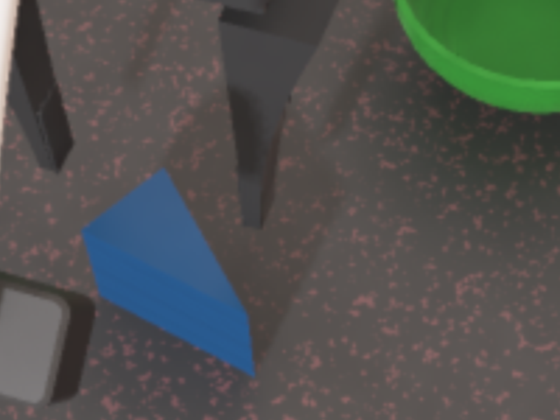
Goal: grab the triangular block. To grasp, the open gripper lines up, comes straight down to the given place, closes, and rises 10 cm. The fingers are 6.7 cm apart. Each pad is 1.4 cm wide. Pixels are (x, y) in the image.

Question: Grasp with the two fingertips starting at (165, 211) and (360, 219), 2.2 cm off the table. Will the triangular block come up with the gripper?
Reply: No
